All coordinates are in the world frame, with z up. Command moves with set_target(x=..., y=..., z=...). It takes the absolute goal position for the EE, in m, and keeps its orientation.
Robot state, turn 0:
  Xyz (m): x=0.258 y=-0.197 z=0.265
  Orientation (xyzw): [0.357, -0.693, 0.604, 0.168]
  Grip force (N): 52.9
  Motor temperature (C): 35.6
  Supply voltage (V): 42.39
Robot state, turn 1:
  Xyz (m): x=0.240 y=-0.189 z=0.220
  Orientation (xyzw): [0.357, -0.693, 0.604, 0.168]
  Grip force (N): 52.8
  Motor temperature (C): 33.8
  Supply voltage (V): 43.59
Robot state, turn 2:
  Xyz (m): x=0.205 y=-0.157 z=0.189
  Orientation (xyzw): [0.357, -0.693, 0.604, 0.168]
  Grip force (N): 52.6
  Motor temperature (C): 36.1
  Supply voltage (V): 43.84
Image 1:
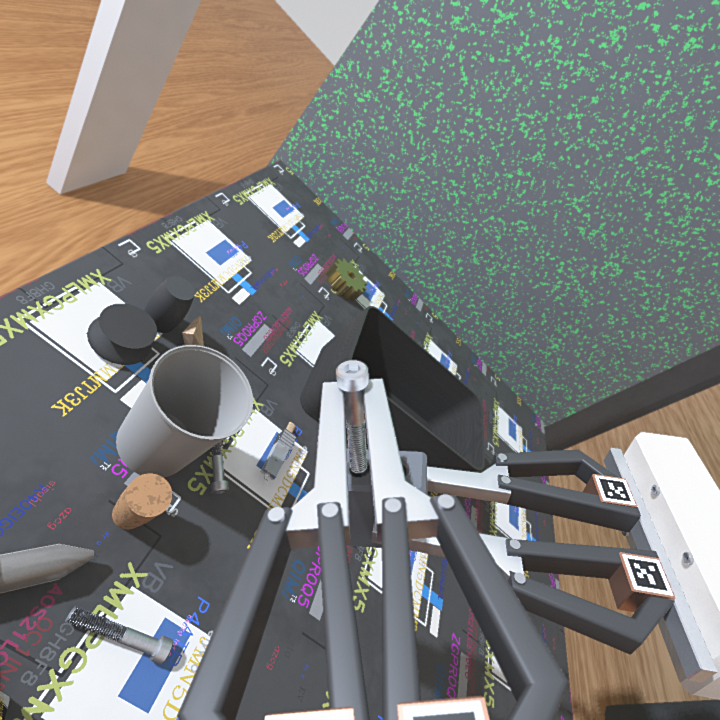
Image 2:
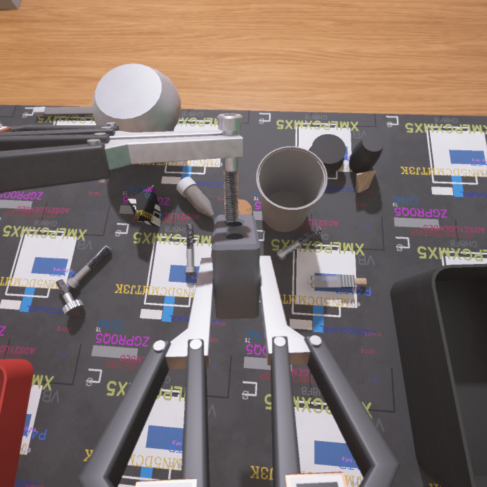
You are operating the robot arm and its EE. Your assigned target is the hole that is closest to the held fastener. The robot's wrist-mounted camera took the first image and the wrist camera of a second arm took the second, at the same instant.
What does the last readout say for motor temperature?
36.1 C

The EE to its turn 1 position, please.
set_target(x=0.240, y=-0.189, z=0.220)
